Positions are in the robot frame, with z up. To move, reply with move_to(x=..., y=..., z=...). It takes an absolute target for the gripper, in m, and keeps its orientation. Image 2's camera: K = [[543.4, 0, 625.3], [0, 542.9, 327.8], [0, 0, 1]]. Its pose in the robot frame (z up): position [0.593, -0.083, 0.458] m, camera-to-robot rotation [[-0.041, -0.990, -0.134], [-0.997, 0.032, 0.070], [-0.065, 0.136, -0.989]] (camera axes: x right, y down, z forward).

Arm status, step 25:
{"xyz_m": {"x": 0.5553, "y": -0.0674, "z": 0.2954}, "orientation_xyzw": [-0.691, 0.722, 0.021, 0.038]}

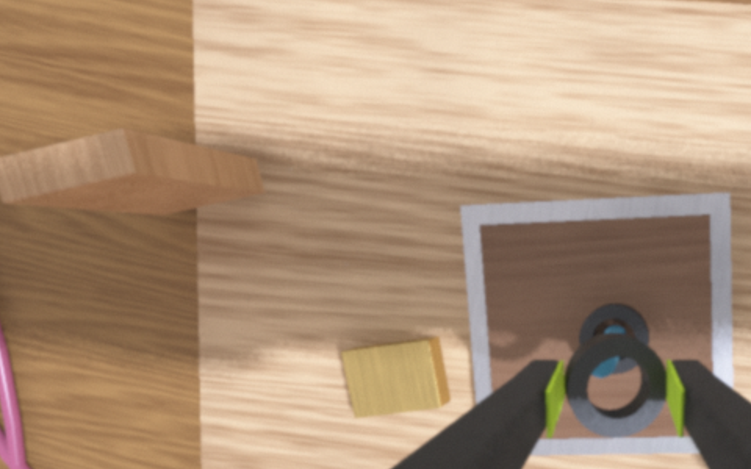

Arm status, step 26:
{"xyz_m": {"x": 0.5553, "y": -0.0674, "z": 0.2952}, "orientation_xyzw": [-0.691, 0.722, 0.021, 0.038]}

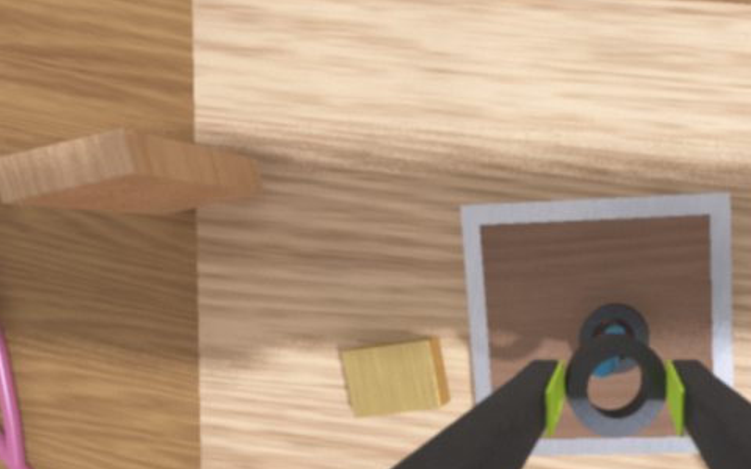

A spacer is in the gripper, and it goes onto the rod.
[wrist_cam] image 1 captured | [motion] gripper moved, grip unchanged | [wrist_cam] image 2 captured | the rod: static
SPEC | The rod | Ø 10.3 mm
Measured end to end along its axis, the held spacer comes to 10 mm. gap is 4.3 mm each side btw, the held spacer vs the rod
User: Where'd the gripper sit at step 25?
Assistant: {"x": 0.5553, "y": -0.0674, "z": 0.2954}

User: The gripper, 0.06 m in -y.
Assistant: move_to(x=0.5553, y=-0.1274, z=0.2952)
